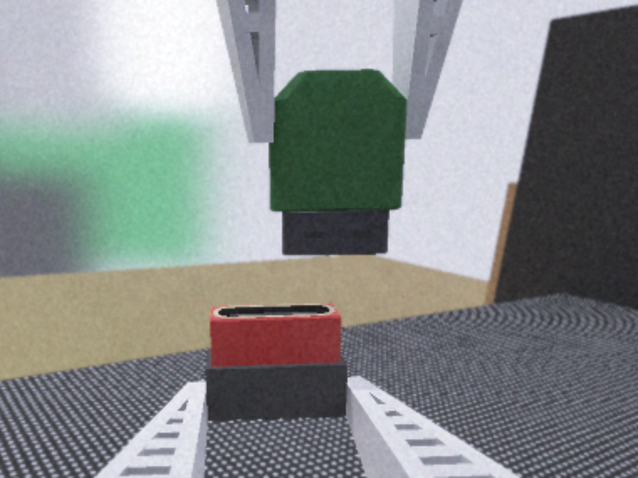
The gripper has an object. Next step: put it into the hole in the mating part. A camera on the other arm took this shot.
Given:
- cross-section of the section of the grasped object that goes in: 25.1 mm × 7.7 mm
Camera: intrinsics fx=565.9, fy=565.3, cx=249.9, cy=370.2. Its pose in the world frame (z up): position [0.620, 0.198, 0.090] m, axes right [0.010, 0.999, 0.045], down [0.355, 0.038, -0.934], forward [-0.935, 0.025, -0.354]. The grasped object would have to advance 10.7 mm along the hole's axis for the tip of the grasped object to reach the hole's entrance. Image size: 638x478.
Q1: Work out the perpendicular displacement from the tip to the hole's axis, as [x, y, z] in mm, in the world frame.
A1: [11.1, -15.1, -1.1]
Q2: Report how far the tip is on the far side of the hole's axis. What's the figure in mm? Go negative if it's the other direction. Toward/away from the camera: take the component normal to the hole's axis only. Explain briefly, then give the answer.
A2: Tip at [334, 254], hole at [273, 310]
Gap along the axis ≈ 10.7 mm
Pushed straight in, it lands at [332, 297]
Its miss has a component of 13.4 px further from the camera
Scale that way ≈ 1.06 px/mm
Offset = 13.4 / 1.06 = 12.6 mm
So: +12.6
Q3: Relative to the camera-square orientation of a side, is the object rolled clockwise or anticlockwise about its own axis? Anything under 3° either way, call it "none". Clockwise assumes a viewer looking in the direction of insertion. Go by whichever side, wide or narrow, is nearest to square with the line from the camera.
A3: Anticlockwise
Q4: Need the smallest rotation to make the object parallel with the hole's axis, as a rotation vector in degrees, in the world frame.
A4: [0, 6, 0]
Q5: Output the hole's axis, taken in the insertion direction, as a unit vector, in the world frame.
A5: [-0.01, 0.07, -1.00]
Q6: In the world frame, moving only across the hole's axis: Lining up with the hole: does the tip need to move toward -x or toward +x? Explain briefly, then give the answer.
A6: Move to the right ≈ -13.9 mm, along [0.10, 0.99, 0.07]
Move further from the camera ≈ -12.6 mm, along [-0.99, 0.10, 0.01]
x: -13.9 × 0.1 + -12.6 × -0.99 = 11.1 mm
So: +x
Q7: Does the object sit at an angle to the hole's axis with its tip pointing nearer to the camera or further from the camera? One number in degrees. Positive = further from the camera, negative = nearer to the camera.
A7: -6
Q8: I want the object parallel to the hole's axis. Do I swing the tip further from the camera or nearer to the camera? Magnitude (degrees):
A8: 6° further
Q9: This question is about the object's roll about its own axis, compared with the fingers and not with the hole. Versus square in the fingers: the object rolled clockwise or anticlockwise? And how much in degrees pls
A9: 11° clockwise
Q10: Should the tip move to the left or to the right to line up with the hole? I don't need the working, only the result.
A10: Left
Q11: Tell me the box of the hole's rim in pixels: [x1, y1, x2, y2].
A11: [218, 305, 329, 316]
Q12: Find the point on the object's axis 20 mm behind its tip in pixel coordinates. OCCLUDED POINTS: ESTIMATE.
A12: [336, 166]
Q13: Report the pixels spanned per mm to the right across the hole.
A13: 4.4
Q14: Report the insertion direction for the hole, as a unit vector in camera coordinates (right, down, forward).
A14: [0.02, 0.93, 0.36]
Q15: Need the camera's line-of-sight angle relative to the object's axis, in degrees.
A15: 86
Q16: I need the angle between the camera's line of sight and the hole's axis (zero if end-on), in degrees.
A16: 75
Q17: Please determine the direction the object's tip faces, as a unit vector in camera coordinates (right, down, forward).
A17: [0.02, 0.96, 0.27]
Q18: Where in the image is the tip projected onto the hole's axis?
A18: [273, 264]
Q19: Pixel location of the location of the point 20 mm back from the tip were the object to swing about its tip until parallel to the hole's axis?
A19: [336, 165]
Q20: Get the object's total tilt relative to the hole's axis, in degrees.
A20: 6
